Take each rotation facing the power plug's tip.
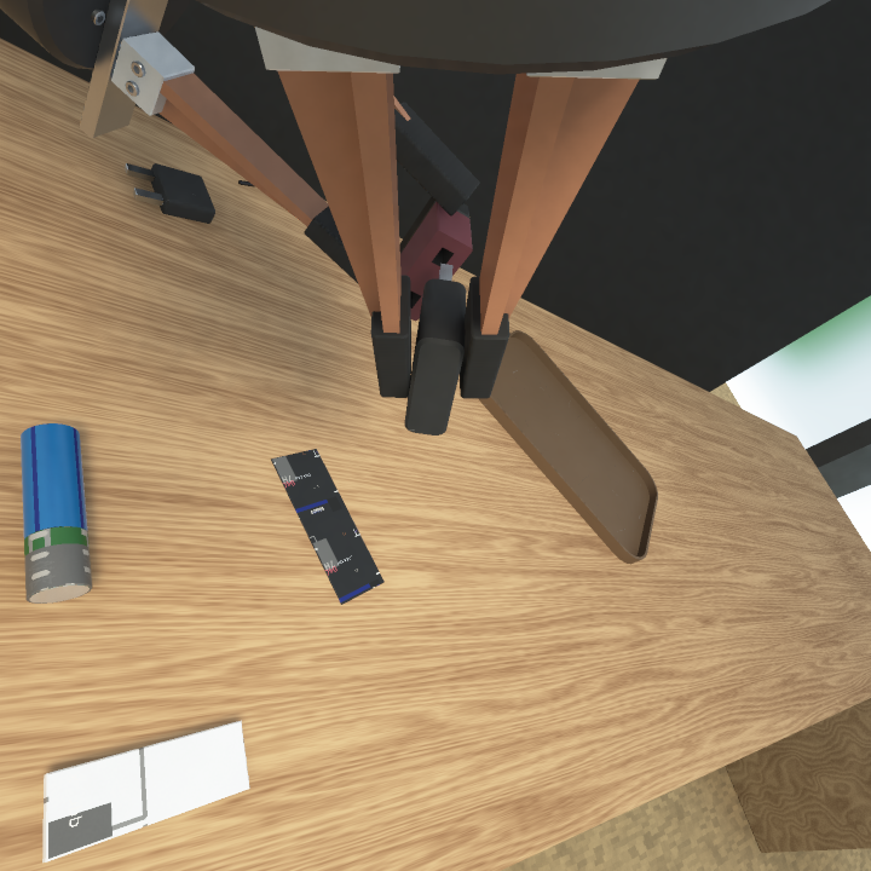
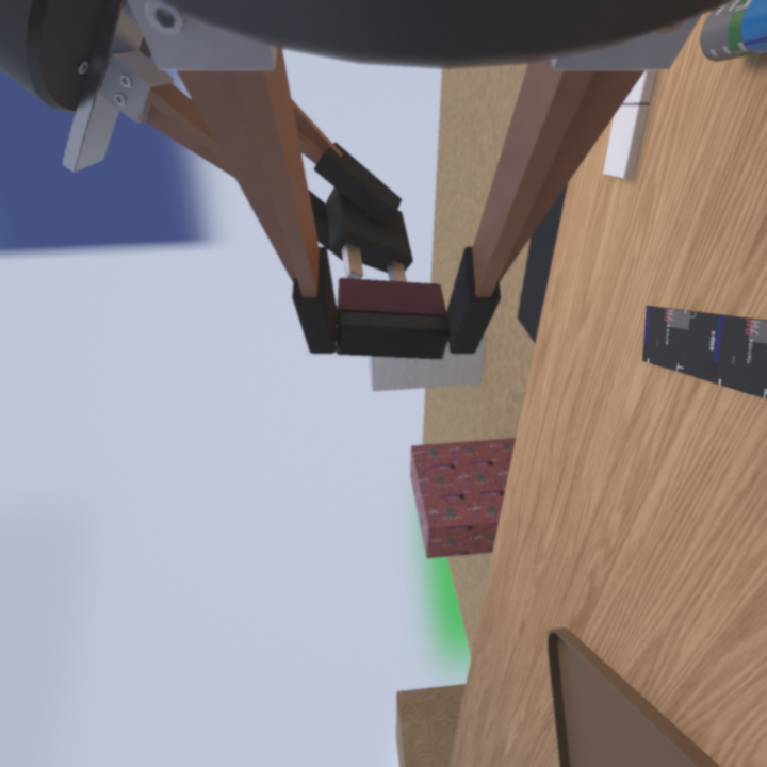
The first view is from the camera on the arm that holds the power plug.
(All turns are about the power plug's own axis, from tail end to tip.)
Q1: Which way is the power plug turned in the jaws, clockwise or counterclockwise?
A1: counterclockwise
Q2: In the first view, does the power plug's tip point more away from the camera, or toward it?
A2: away
